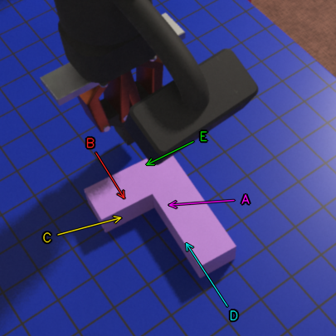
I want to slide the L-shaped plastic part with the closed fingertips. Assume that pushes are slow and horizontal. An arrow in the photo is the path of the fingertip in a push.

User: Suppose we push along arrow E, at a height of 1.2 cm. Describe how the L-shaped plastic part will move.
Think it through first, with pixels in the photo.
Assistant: The push goes from [193, 141] to [146, 164].
In the photo, it goes mostly left.
The center of mass is at [164, 207].
The push's line passes above the center of mass.
Pushing left, above the center of mass, turns it counterclockwise.
Answer: It slides, and turns counterclockwise by about 25° (seen from above).
